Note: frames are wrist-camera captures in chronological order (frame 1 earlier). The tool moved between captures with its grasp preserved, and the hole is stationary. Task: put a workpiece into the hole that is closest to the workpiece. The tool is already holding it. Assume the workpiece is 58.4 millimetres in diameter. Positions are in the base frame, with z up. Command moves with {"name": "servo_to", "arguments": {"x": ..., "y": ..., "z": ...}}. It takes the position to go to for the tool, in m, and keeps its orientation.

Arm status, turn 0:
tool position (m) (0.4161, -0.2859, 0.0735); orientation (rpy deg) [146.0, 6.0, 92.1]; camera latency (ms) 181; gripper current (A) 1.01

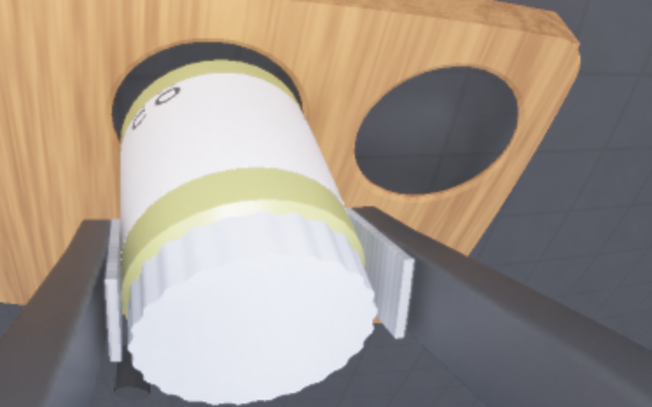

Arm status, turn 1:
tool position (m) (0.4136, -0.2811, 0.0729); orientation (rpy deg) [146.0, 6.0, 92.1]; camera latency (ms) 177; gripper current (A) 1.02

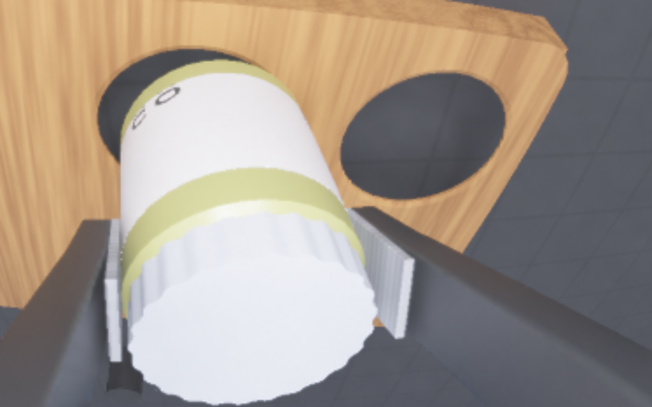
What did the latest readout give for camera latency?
177 ms
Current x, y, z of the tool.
(0.4136, -0.2811, 0.0729)
